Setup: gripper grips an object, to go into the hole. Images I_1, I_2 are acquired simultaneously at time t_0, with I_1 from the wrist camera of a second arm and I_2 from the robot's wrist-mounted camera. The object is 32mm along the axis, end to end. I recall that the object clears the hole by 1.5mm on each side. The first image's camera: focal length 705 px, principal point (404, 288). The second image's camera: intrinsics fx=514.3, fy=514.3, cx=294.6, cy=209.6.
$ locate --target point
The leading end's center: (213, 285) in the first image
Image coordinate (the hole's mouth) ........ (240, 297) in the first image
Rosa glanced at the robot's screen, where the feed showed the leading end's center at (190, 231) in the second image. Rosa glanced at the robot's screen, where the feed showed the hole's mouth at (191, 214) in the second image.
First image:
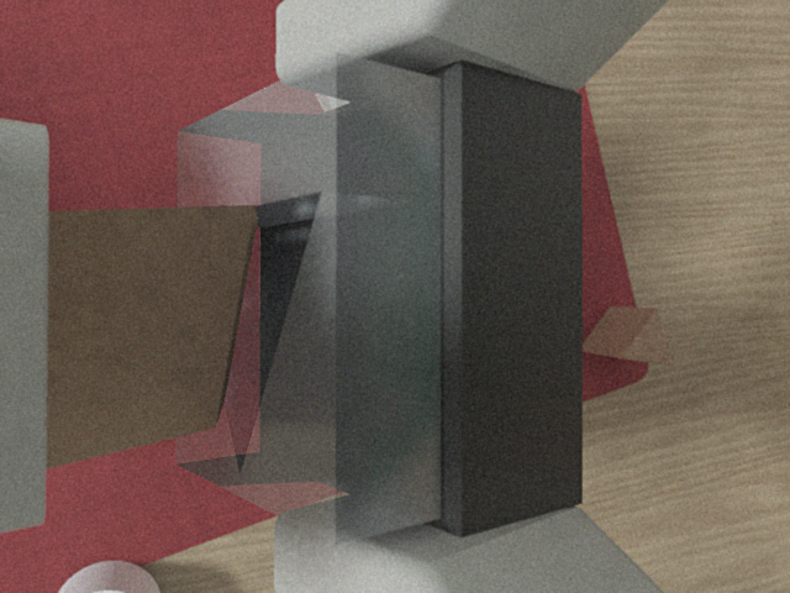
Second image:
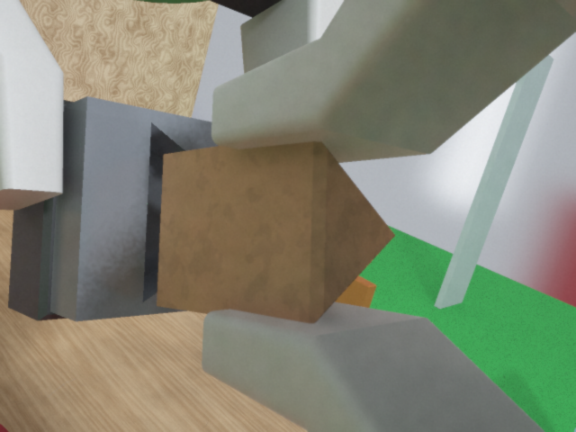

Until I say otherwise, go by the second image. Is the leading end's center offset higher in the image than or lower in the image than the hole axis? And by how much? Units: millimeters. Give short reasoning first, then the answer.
Leading end at (190, 231), hole at (191, 214)
Gap along the axis ≈ 1.4 mm
Pushed straight in, it lands at (185, 230)
Its miss has a component of 17.0 px down in the image
Scale that way ≈ 5.86 px/mm
Offset = 17.0 / 5.86 = 2.9 mm
Final answer: 2.9 mm lower

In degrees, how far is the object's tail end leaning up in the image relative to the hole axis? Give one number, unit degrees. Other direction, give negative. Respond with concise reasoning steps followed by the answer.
Leading end at (190, 231)
30 mm back along its center line: (336, 231)
If it were straight, that would be at (319, 237)
The difference has a component of 5.6 px up in the image
At about 7.81 px/mm, that's 5.6 / 7.81 = 0.7 mm
Its tail end leans asin(0.7 / 30) = 1° that way, so its leading end points down in the image
Final answer: 1

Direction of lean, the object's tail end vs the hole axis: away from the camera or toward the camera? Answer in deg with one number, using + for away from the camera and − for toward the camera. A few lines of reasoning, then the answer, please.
Leading end at (190, 231)
30 mm back along its center line: (336, 231)
If it were straight, that would be at (319, 237)
The difference has a component of 17.9 px away from the camera
At about 5.28 px/mm, that's 17.9 / 5.28 = 3.4 mm
Its tail end leans asin(3.4 / 30) = 7° that way, so its leading end points toward the camera
Final answer: 7

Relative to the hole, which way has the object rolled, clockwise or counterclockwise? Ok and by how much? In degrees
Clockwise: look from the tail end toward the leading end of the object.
1 deg clockwise

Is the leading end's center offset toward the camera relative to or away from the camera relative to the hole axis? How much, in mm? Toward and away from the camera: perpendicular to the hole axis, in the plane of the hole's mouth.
1.1 mm toward

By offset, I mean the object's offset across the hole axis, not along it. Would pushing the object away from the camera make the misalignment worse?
No
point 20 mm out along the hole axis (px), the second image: (268, 214)
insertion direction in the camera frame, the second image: [-0.69, 0.00, 0.72]
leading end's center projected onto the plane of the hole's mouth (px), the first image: (227, 286)

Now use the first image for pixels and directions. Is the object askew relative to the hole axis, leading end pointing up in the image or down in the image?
up

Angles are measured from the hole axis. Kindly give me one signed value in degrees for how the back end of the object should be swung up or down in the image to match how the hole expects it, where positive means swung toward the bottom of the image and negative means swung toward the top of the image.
-6°
